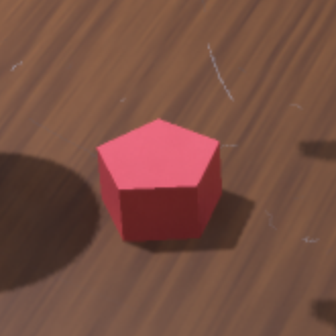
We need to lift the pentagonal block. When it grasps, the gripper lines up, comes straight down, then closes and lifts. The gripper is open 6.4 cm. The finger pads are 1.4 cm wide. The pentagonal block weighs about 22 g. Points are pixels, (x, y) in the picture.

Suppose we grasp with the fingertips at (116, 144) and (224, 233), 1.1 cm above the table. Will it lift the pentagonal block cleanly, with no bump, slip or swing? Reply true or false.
true
